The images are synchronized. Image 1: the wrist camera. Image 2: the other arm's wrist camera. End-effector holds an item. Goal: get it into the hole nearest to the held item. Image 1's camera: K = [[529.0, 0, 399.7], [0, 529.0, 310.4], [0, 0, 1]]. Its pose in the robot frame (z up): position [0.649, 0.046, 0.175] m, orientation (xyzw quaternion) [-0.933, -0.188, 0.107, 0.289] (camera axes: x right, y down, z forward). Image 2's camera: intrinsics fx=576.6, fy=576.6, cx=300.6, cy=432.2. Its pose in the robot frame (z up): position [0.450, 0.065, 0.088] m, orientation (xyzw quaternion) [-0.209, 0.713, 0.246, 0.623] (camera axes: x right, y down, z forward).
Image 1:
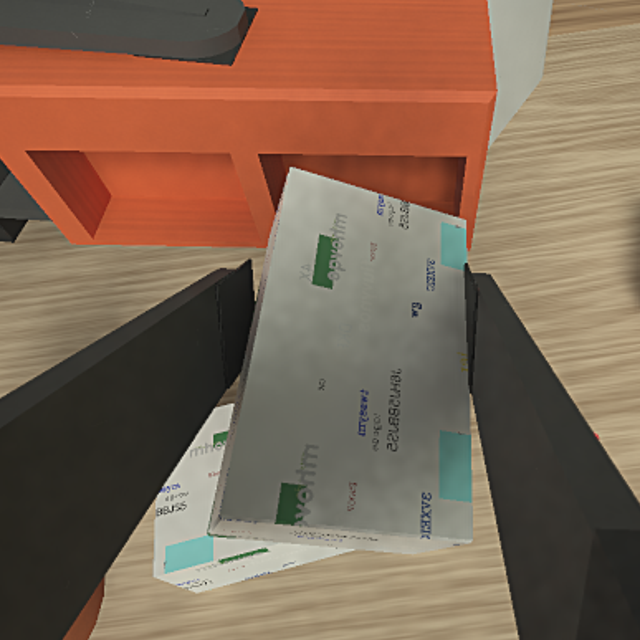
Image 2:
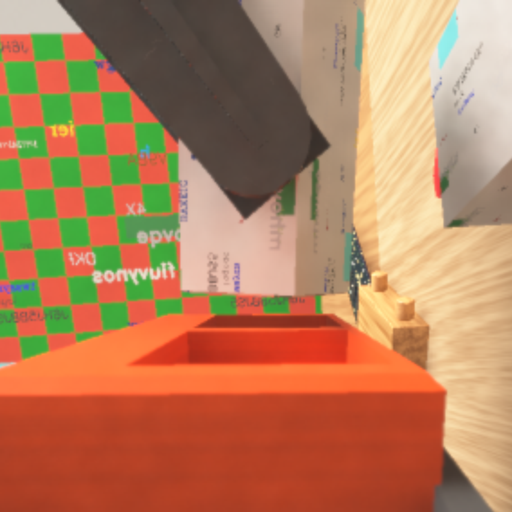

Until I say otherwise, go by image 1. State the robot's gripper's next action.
Tilt the item's rear end 2° toward the viewer, pivoting on its tip. Twist it 22° anticlockwise, as seen from its rear end. Then guide it straight in.
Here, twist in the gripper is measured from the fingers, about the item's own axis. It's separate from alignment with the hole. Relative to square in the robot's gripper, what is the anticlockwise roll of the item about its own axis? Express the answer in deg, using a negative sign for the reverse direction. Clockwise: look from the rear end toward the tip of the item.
-22
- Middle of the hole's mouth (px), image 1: (366, 204)
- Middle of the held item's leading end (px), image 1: (364, 227)
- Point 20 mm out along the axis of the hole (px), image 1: (361, 263)
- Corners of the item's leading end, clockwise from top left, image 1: (292, 167), (463, 219), (420, 273), (271, 234)
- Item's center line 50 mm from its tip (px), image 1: (346, 409)
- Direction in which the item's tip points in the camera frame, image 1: [0.04, -0.87, 0.50]
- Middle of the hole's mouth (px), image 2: (270, 320)
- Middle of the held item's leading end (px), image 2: (273, 292)
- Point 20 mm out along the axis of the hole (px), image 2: (268, 240)
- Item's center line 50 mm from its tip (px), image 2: (278, 76)
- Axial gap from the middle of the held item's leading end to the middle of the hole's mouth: 7.0 mm
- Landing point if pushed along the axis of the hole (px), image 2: (274, 320)
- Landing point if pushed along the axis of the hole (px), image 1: (366, 207)
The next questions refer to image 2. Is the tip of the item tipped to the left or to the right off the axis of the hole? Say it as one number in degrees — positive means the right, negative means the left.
-2
